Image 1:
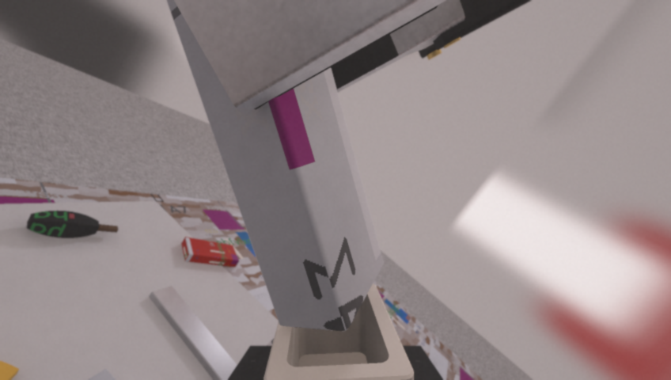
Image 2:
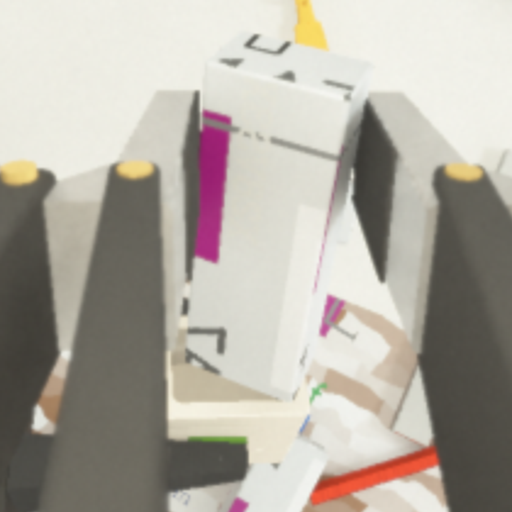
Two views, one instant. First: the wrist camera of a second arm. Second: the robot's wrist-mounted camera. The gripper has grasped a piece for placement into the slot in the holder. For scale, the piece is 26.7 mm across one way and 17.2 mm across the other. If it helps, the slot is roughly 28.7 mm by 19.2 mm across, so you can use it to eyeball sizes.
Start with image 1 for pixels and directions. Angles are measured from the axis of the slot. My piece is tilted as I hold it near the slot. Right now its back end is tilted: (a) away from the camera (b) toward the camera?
b
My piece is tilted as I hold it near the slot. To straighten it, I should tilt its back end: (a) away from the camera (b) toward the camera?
a
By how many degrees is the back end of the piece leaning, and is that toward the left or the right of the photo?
16°, toward the left.
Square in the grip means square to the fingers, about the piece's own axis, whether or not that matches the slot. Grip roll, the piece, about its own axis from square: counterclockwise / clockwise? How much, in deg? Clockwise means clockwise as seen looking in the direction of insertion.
Clockwise, 23 deg
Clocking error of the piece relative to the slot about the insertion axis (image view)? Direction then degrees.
CW 30 deg
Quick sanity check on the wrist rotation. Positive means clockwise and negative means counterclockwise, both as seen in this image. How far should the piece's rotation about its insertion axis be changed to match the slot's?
-30°
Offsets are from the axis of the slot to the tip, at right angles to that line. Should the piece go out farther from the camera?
No
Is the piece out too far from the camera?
Yes
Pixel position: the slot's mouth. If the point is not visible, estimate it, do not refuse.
(334, 318)
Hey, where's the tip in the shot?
(337, 291)
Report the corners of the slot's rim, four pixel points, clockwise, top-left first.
(298, 289), (365, 287), (391, 362), (285, 367)
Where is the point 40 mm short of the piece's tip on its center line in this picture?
(288, 131)
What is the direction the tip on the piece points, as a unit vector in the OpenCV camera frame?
[0.27, 0.95, 0.15]
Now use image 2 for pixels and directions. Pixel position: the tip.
(250, 358)
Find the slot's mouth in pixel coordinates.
(231, 363)
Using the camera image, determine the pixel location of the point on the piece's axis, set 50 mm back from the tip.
(274, 181)
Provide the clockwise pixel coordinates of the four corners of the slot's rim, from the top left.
(169, 328), (284, 326), (295, 400), (172, 403)
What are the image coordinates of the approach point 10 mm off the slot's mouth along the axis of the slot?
(237, 343)
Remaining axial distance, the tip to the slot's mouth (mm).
4.4 mm
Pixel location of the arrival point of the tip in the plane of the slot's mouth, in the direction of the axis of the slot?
(247, 366)
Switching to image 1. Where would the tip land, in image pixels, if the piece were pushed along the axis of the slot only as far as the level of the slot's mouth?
(337, 308)
